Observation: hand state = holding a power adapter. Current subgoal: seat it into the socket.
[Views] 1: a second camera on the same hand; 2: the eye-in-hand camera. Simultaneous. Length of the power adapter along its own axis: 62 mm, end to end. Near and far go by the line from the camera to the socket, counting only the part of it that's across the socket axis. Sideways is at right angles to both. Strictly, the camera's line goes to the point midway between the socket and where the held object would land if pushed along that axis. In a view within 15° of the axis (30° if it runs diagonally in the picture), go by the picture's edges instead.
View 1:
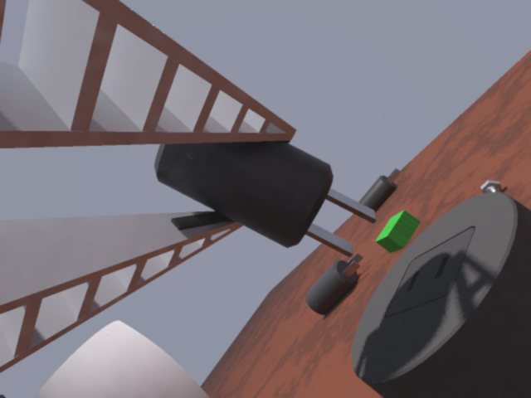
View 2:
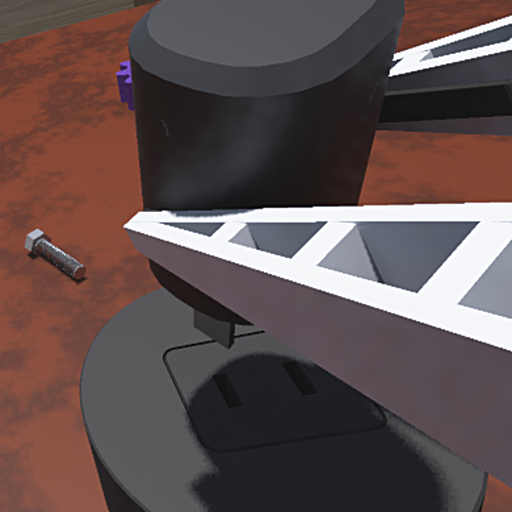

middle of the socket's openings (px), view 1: (426, 274)
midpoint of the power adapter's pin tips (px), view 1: (363, 234)
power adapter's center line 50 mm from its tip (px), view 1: (212, 156)
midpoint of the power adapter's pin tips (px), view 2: (236, 312)
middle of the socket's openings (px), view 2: (262, 383)
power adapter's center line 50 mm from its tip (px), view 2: (250, 90)
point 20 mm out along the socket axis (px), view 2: (258, 308)
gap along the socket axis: 19.6 mm
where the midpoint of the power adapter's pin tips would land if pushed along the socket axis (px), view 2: (242, 385)
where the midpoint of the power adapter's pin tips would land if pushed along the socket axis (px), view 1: (419, 276)
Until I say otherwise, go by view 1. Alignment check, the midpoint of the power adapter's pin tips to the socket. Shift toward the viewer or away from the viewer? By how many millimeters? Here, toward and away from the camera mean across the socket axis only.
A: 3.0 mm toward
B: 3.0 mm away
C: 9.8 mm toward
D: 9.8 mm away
A
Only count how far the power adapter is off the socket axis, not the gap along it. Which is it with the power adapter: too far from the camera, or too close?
Too far from the camera, 3.0 mm.
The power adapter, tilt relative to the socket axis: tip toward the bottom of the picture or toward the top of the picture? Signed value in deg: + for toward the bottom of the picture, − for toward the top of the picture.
-9
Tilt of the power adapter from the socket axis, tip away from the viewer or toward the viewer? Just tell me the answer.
away
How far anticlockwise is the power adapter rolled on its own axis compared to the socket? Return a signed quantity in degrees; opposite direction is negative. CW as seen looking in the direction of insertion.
34
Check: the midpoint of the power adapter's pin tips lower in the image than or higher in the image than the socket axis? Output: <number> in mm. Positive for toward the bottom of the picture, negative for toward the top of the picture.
1.8
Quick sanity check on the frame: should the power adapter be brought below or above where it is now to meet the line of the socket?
Above
